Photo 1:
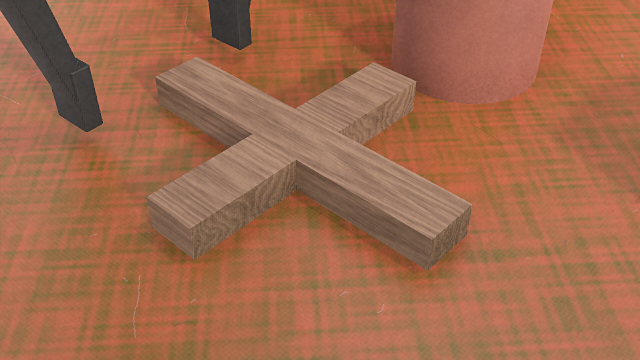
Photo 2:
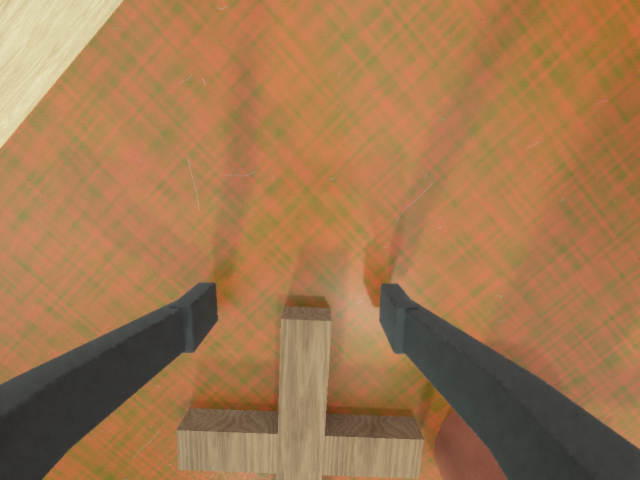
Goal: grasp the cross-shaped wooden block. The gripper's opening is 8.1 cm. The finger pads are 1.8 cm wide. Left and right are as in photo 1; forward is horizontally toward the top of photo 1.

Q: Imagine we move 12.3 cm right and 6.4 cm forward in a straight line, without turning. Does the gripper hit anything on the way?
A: Yes.
